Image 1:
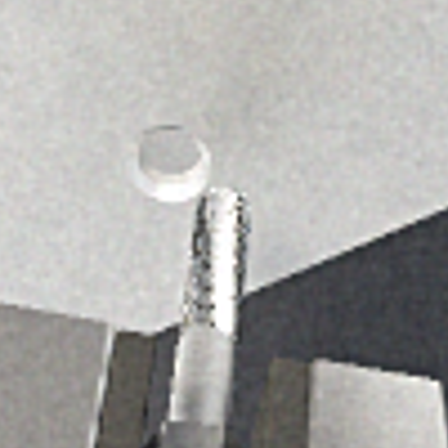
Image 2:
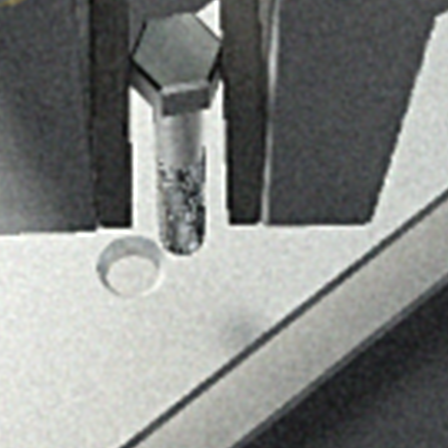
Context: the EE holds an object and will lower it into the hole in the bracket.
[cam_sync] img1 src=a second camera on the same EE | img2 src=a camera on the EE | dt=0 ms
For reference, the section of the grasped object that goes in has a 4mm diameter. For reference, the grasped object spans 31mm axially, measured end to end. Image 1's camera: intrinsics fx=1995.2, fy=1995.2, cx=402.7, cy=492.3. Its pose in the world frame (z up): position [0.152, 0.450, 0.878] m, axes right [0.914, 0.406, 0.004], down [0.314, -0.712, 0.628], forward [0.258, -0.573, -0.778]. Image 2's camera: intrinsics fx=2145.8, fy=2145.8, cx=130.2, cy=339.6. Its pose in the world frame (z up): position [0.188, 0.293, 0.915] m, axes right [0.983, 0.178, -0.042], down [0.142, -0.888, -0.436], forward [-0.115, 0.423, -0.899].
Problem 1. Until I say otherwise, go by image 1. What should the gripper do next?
Swing the object's rear end 3 degrees towards the camera, pivoting on its tip. Move the object 4 mm left. Then slide it straight in.
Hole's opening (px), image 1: (168, 163)
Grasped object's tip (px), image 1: (224, 210)
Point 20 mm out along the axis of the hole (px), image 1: (141, 318)
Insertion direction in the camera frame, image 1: [0.00, -0.63, 0.78]
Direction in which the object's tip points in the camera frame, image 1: [0.00, -0.67, 0.74]
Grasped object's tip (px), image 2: (182, 236)
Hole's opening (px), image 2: (132, 266)
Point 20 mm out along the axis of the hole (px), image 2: (121, 147)
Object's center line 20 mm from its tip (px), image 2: (179, 122)
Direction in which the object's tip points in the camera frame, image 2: [0.03, 0.39, 0.92]
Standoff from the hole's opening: 5 mm
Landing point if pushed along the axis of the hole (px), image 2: (183, 264)
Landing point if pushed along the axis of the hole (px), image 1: (228, 174)
